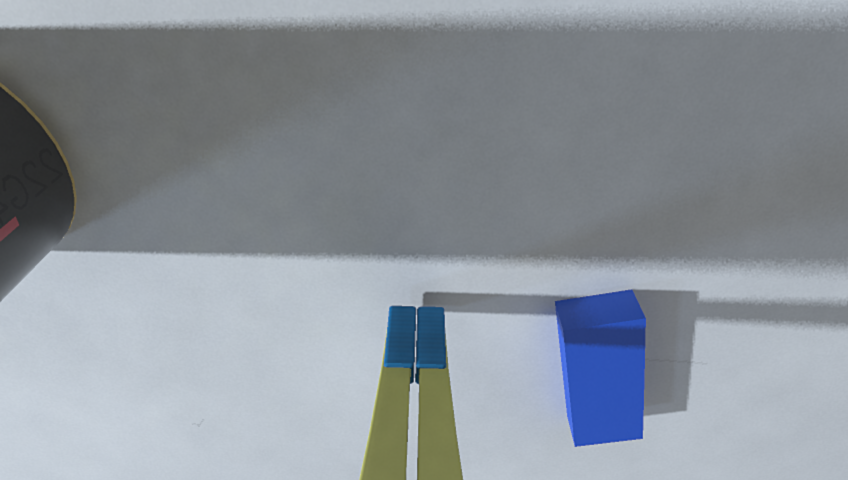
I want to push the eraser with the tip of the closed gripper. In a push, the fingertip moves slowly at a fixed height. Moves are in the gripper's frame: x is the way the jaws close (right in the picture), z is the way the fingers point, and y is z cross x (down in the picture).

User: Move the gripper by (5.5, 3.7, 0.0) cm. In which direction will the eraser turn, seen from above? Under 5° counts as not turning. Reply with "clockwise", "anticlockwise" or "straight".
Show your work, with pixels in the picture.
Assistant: The push goes from (416, 315) to (597, 409).
In the picture, it goes mostly right.
The center of mass is at (601, 373).
The push's line passes below the center of mass.
Pushing right, below the center of mass, turns it counterclockwise.
Answer: anticlockwise
